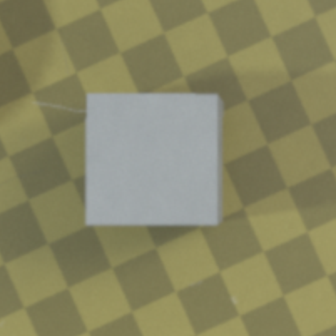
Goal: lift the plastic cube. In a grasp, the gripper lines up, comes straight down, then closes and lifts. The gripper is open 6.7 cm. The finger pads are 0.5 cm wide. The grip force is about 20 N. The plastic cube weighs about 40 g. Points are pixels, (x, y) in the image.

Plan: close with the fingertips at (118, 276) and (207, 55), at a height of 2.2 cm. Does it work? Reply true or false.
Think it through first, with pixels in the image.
Way in: clear.
The fingers overlap it by 1.4 cm from their tips.
Width at the pads: 3.9 cm
Once gripped, the pads press on it about 20° from head-on.
Weight: about 40 g
Center of mass: (157, 160), 0.3 cm horizontally from the middle of where it's gripped
The pads can hold that.
Answer: true
